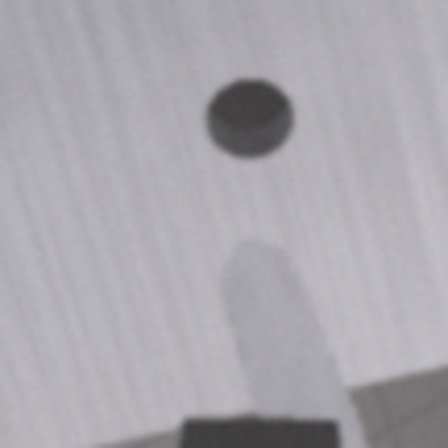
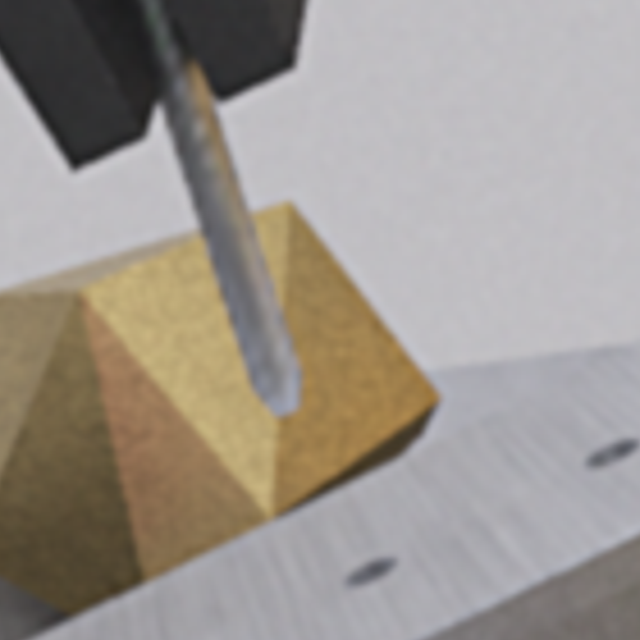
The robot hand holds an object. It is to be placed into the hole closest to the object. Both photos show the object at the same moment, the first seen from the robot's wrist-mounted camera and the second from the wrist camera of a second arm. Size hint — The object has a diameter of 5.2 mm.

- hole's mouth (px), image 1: (250, 119)
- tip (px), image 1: (251, 257)
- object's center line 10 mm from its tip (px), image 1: (281, 341)
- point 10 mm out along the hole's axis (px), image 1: (255, 186)
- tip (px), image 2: (285, 409)
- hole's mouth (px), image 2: (370, 571)
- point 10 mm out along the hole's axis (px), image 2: (330, 488)
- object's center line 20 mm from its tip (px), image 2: (225, 223)
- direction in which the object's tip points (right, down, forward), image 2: [0.31, 0.89, 0.35]
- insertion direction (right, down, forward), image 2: [0.44, 0.85, 0.28]
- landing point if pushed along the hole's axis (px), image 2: (366, 574)
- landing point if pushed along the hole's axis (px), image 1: (241, 120)
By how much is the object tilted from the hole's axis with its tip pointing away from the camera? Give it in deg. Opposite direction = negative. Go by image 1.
-2
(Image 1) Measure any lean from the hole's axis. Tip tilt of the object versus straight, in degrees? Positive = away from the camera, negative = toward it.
-2°
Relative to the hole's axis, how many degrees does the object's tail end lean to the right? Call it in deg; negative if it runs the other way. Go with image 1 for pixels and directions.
8
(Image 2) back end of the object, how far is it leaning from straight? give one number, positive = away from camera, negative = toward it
-4°
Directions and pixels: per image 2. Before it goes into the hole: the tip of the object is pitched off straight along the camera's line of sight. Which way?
Away from the lens
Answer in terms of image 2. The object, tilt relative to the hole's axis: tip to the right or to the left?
left
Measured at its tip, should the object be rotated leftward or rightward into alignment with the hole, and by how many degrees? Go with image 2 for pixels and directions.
Rightward, 8°
